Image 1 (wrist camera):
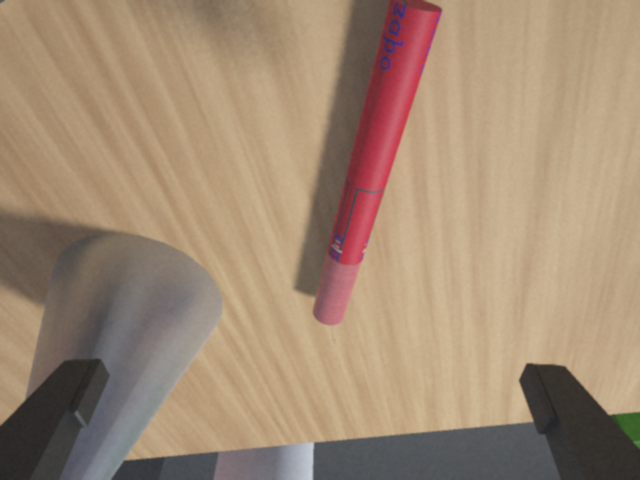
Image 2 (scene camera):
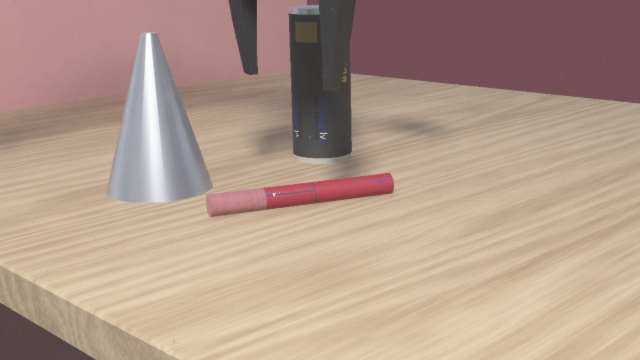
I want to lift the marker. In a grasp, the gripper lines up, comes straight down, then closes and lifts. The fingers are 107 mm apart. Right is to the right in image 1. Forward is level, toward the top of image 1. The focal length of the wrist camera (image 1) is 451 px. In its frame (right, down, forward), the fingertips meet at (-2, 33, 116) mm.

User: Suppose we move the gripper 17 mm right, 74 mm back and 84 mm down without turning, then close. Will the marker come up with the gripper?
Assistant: No
